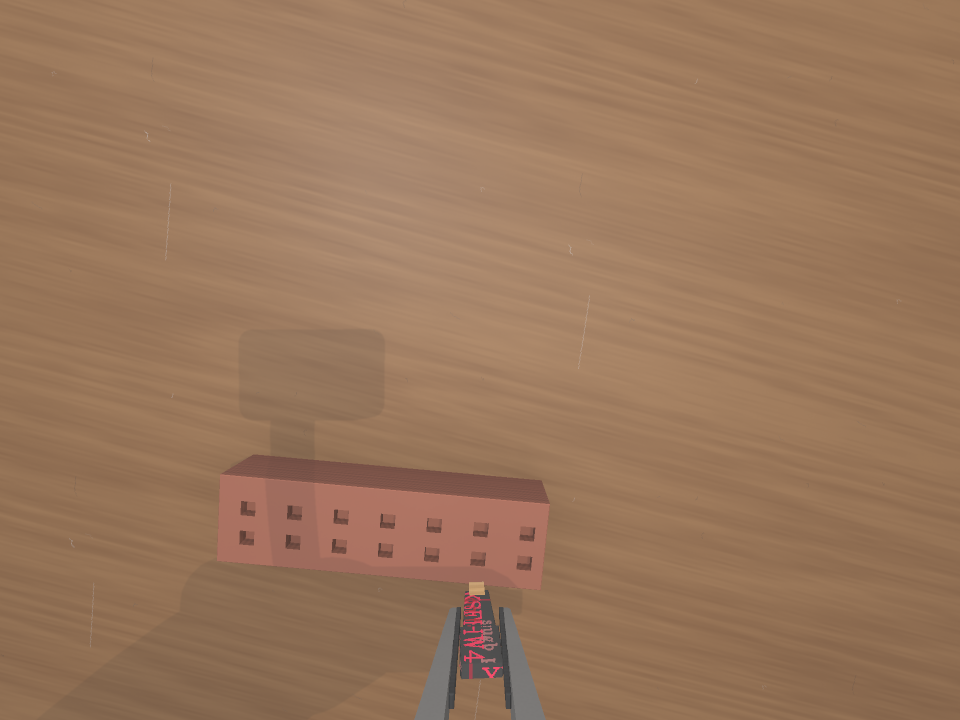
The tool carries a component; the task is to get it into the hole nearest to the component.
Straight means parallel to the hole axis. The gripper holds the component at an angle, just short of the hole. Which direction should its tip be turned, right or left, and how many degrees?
Right, 3 degrees
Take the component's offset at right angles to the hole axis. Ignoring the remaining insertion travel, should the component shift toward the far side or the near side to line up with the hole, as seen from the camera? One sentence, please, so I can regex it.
It should shift toward the near side.
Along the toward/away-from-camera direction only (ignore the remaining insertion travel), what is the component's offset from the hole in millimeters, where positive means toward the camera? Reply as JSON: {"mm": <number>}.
{"mm": -3.2}
